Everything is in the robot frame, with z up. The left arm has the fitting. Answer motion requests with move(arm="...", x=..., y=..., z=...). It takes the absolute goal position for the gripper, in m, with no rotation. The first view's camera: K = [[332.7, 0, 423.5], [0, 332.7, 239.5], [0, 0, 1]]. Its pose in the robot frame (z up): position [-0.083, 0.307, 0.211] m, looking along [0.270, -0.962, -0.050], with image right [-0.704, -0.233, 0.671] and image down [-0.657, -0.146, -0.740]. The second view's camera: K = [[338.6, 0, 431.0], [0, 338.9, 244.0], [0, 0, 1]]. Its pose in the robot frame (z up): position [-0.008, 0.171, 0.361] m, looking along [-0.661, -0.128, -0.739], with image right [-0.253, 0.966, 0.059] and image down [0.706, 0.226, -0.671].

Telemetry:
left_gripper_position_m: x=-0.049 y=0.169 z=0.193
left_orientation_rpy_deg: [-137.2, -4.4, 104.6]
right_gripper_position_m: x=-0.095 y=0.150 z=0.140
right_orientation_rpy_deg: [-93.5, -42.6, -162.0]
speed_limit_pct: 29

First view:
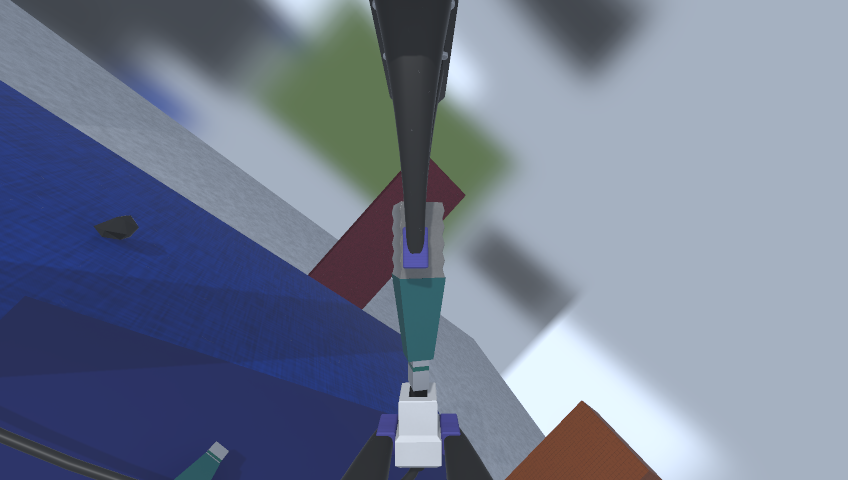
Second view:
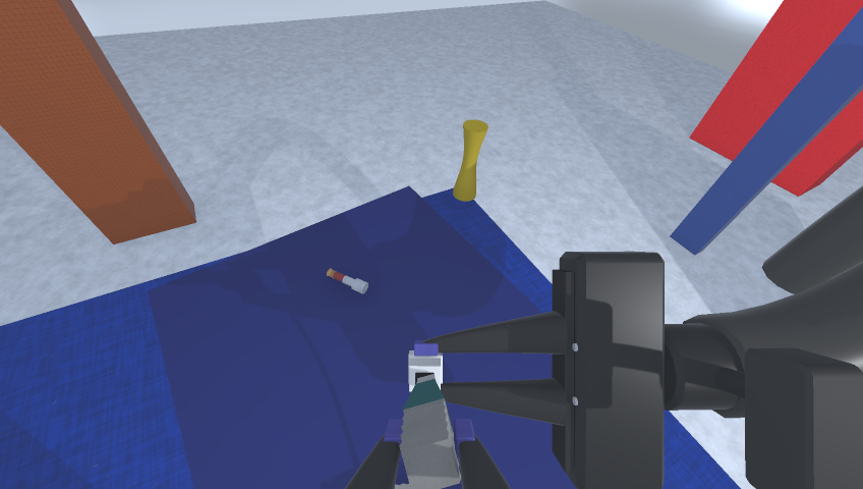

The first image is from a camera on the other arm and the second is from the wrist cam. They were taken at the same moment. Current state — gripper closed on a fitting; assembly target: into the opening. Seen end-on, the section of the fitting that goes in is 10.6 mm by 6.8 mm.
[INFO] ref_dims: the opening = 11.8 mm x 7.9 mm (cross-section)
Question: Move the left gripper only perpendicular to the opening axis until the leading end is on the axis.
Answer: move(arm="left", x=-0.049, y=0.168, z=0.193)
